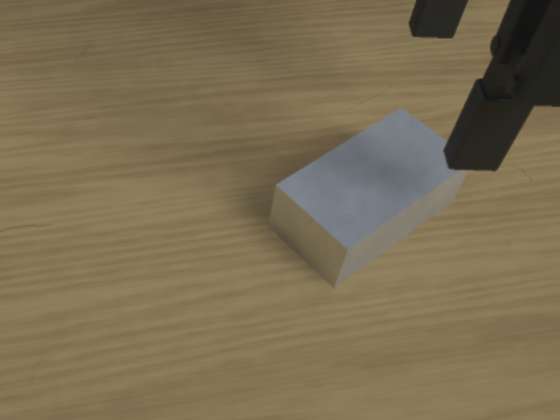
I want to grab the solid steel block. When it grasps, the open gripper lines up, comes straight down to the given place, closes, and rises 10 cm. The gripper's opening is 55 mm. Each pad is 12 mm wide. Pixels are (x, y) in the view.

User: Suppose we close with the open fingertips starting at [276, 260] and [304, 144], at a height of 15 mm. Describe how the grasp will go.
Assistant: It slips out as the fingers close.
